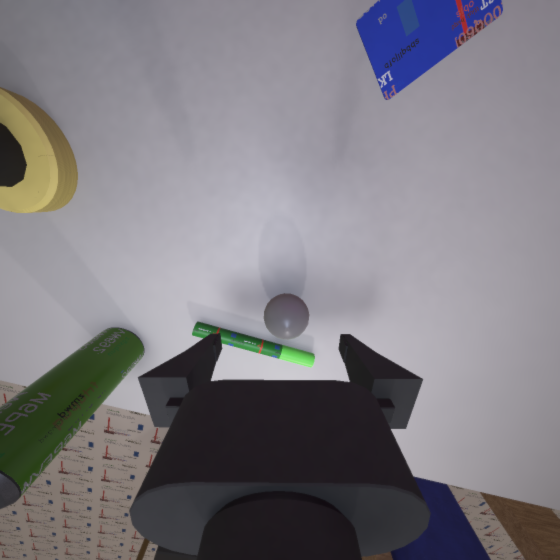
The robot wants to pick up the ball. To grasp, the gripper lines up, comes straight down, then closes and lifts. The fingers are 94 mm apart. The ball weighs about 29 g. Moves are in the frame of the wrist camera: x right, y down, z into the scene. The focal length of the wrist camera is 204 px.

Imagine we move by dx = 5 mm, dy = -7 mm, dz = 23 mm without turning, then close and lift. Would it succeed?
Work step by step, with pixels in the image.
Open fingertips: [233, 326] and [337, 326]
Their height above the table: 42 mm
Way in: clear.
The fingers overlap it by 4 mm from their tips.
They meet a corner or a slope.
That's too steep for friction to hold.
Answer: No

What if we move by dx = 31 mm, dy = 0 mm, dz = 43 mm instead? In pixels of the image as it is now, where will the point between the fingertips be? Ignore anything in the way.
[310, 328]

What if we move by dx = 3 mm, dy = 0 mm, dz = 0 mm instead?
[283, 341]

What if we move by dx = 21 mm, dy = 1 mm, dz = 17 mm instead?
[304, 335]

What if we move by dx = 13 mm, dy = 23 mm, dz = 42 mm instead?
[293, 351]

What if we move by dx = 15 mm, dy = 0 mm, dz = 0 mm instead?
[298, 341]

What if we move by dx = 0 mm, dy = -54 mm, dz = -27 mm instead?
[280, 271]

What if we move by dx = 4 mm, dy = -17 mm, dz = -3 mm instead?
[285, 320]
